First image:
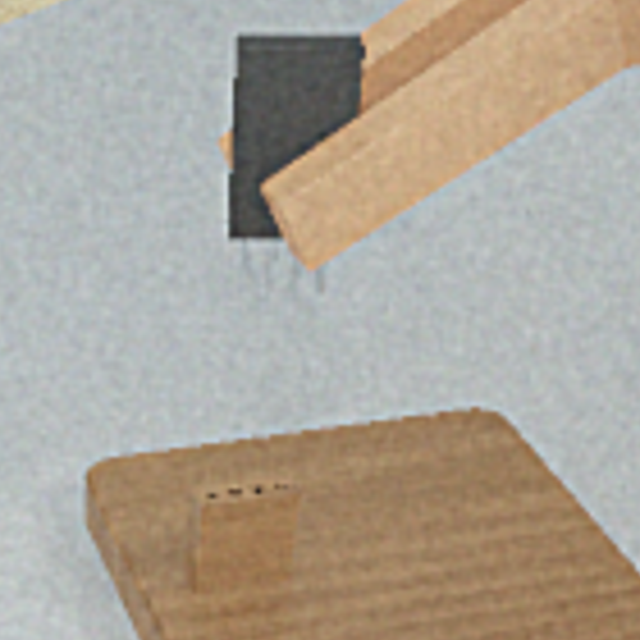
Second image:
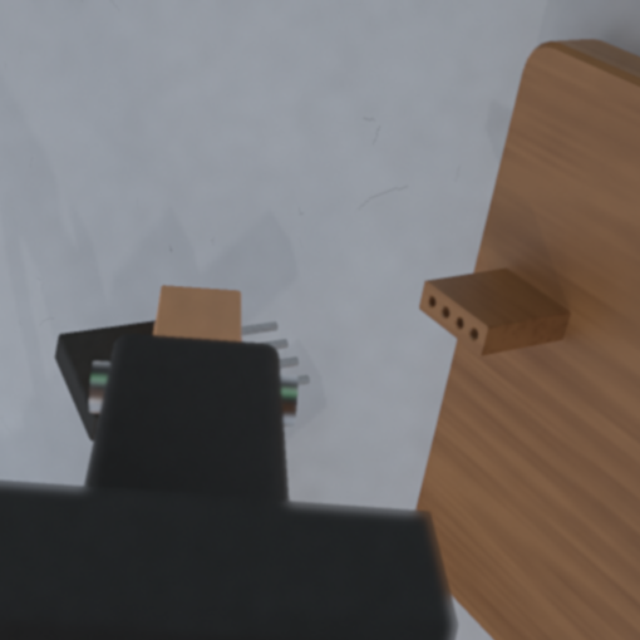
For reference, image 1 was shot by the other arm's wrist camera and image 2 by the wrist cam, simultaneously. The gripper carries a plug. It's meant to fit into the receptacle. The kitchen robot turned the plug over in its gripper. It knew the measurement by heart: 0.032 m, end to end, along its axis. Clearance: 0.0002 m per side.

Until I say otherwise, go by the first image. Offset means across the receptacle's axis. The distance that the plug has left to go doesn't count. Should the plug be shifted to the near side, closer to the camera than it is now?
Yes

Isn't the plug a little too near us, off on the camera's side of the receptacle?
No

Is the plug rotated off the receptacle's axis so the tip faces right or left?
Right

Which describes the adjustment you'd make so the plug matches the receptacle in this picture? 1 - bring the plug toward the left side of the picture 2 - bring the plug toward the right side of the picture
1

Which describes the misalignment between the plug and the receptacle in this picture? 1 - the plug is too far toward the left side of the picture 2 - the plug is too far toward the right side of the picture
2

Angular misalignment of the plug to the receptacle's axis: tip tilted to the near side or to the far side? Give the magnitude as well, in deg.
Far side, 1°

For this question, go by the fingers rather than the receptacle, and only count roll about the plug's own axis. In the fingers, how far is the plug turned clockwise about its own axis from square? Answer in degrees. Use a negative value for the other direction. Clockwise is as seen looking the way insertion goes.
20

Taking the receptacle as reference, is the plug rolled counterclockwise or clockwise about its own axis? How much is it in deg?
Clockwise, 16°
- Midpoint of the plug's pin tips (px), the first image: [281, 293]
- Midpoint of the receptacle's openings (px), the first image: [245, 490]
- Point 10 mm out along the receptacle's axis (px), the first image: [251, 430]
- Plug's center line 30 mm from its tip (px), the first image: [299, 59]
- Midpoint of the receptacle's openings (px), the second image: [452, 317]
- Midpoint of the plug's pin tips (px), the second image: [291, 352]
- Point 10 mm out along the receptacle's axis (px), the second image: [398, 326]
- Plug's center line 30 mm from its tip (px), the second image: [89, 384]
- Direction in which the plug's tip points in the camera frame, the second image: [0.91, -0.15, 0.39]
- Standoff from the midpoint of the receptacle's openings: 30 mm
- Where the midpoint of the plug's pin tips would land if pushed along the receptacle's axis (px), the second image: [462, 321]
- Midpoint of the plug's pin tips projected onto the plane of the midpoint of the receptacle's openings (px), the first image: [260, 485]
